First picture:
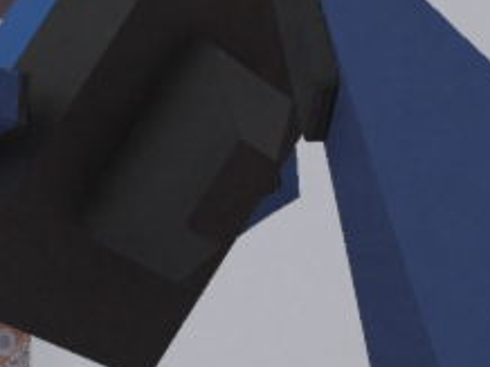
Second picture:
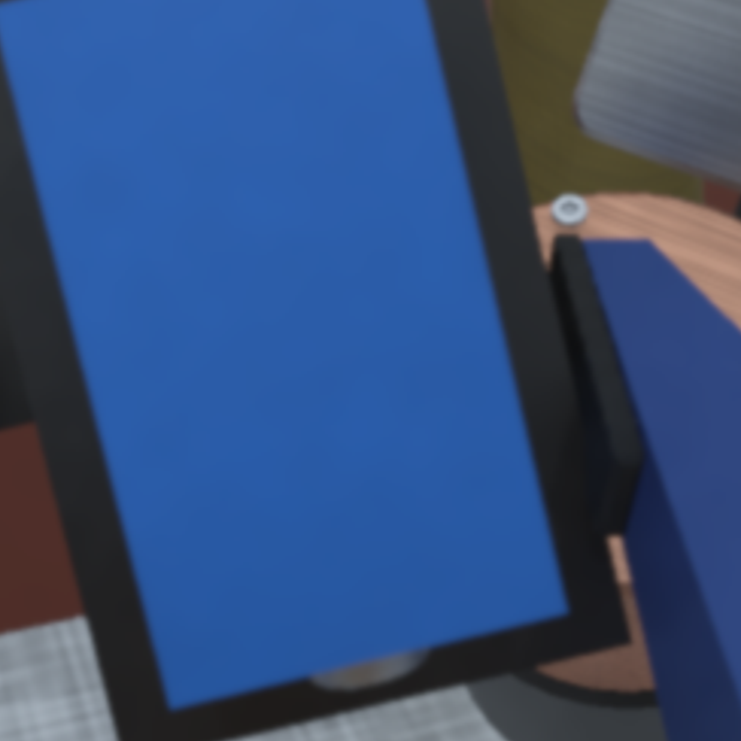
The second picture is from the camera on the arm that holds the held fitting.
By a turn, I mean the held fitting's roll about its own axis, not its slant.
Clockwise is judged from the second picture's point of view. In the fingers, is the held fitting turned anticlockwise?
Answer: Yes
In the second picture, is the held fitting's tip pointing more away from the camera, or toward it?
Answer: Away
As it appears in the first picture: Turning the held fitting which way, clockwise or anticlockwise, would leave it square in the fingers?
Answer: Anticlockwise
